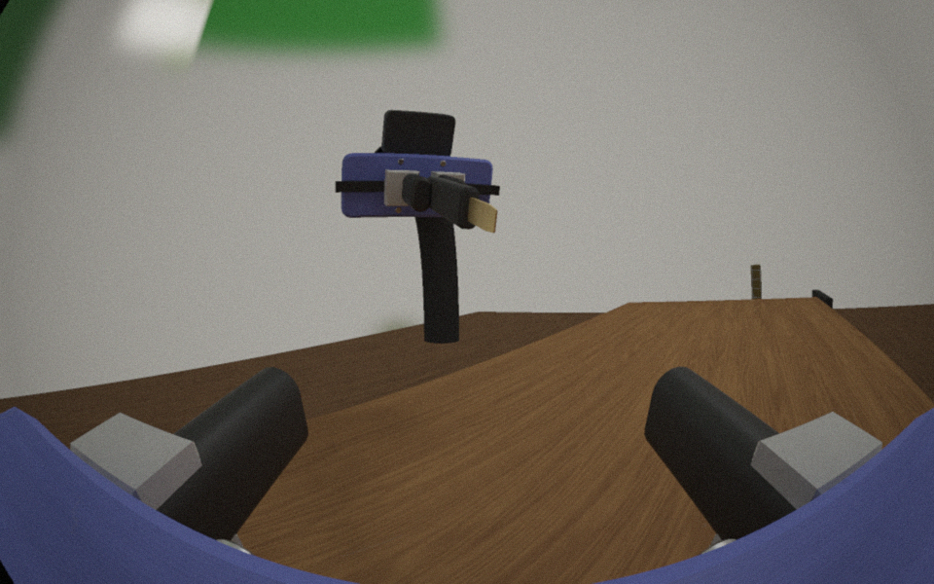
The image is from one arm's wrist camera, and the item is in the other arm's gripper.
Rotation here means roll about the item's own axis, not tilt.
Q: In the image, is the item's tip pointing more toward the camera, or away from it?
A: Toward
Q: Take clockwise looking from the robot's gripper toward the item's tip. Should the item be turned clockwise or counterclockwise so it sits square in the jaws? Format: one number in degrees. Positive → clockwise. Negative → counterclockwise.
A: 0
